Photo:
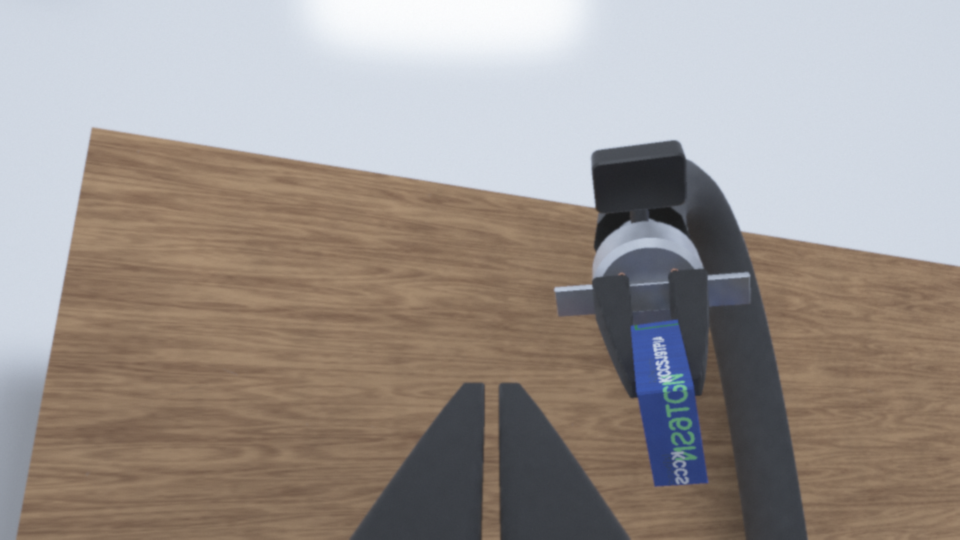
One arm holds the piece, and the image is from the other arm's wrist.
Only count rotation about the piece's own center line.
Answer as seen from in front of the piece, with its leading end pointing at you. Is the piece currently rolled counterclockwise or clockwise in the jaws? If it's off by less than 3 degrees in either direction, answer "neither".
counterclockwise
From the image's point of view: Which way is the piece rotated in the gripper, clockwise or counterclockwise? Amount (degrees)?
counterclockwise, 5 degrees
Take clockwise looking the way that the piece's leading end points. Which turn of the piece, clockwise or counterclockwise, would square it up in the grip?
counterclockwise
